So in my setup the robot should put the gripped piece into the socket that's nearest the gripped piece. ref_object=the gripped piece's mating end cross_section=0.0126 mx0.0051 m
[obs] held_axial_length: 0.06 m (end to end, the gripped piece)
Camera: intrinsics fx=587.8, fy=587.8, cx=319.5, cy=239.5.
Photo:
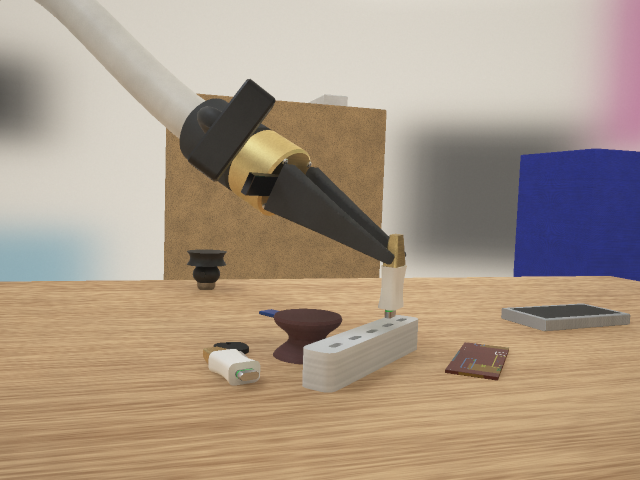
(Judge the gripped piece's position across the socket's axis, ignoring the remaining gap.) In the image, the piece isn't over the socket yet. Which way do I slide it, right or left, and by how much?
Left, 1.4 mm

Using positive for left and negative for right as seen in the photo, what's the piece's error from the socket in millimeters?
-1.4 mm

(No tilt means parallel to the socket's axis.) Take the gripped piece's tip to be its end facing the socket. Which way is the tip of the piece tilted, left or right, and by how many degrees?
Left, 2 degrees

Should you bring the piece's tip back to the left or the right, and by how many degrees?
The right, 2°
